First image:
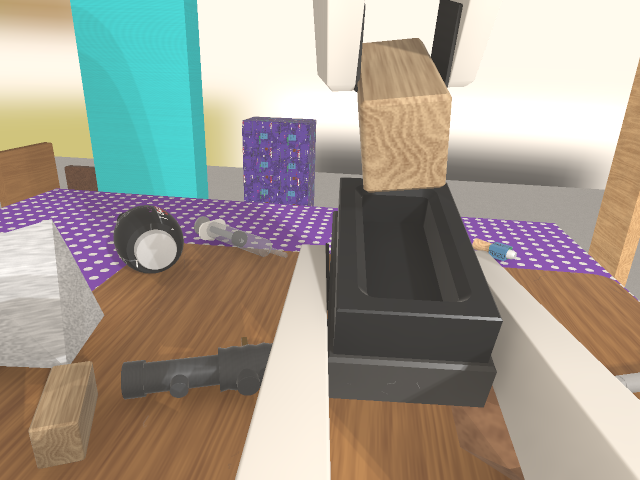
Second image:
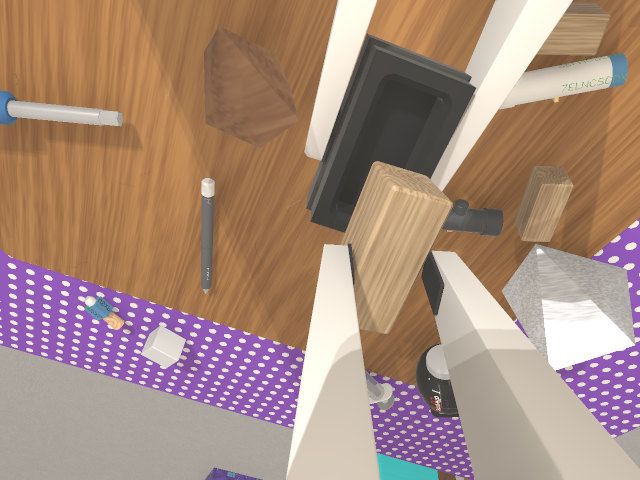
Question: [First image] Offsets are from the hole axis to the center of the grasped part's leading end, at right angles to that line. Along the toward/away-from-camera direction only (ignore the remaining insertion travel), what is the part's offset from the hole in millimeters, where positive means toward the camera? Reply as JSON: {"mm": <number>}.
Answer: {"mm": -17.9}

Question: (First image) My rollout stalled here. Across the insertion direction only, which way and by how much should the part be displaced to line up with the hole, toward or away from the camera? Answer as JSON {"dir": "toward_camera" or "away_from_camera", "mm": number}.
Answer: {"dir": "toward_camera", "mm": 17.9}

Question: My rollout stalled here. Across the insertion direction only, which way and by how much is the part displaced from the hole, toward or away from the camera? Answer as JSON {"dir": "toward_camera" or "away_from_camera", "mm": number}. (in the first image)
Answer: {"dir": "away_from_camera", "mm": 17.9}

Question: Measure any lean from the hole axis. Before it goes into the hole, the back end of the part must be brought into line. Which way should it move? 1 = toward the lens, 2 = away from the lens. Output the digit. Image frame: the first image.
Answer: 2

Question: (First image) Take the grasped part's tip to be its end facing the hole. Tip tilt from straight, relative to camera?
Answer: 4.9° away from the camera.

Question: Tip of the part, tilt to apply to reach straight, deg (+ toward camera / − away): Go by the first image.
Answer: 4.9°

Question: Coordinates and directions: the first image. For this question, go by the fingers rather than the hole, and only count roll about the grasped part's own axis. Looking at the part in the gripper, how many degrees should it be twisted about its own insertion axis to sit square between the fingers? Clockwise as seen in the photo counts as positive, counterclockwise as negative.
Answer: -15.3°

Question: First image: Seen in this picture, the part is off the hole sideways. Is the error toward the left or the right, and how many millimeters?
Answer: Toward the left, 4.8 mm

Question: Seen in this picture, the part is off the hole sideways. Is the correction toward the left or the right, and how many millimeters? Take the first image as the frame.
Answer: Toward the right, 4.8 mm

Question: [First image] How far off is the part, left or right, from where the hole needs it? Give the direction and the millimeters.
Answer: 4.8 mm left

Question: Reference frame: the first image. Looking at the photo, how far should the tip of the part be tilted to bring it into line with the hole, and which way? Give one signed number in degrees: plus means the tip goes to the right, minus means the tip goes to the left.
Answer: -6.8°
